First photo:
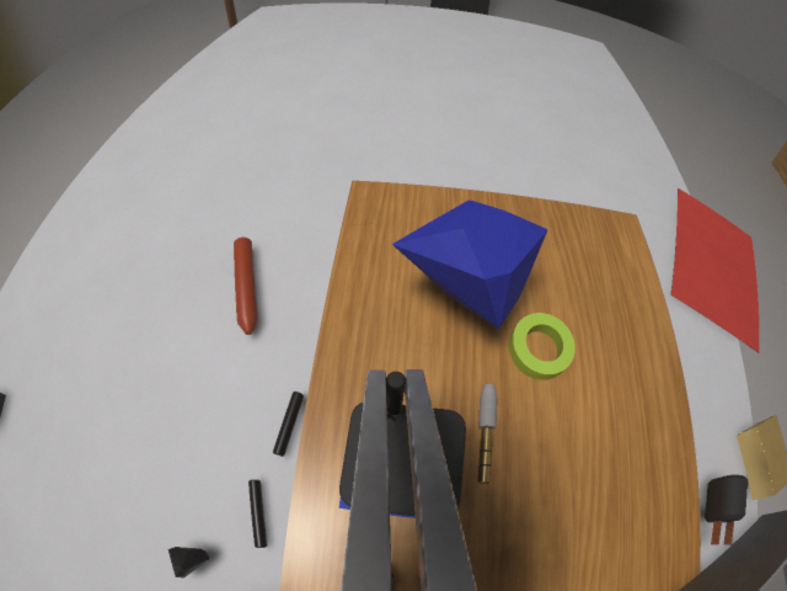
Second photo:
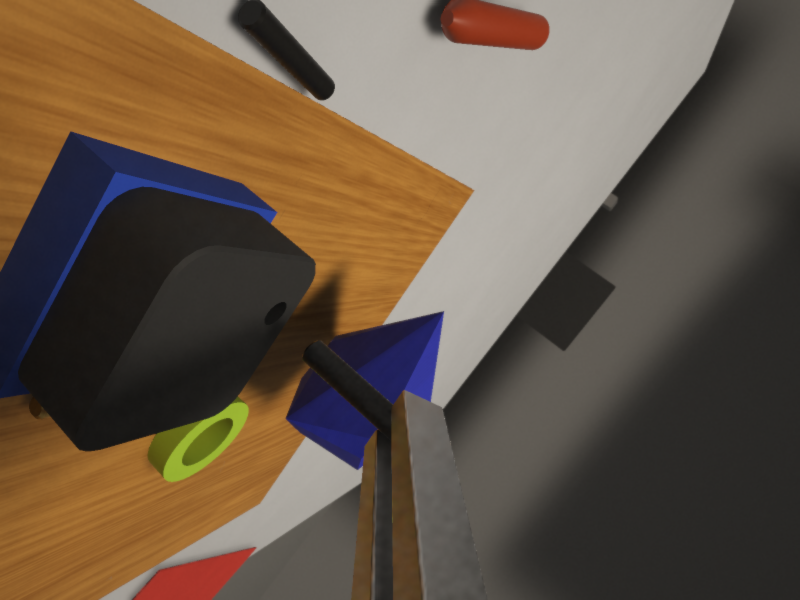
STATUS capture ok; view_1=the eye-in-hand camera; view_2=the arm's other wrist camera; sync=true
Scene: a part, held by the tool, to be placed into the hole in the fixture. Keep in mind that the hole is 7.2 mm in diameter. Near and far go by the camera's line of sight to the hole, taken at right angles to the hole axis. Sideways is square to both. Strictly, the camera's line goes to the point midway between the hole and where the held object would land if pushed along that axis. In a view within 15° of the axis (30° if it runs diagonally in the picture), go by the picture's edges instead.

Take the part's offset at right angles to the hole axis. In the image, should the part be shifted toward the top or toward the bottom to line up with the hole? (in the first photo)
Toward the bottom
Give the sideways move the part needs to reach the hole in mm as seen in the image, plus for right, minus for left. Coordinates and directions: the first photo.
-2.7 mm
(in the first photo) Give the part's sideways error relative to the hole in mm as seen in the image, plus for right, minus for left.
+2.7 mm
